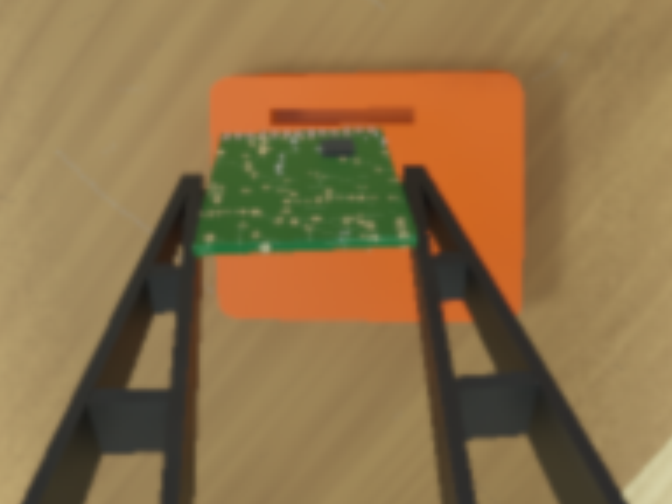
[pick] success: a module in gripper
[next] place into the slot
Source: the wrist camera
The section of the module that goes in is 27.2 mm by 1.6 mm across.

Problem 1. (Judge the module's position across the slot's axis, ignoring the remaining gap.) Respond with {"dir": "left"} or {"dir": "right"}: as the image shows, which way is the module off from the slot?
{"dir": "left"}

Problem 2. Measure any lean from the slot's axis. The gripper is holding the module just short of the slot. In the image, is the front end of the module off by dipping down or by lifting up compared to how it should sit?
up

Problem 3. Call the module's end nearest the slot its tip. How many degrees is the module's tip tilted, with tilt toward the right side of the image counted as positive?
-10°

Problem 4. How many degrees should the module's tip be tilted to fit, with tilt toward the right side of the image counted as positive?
10°
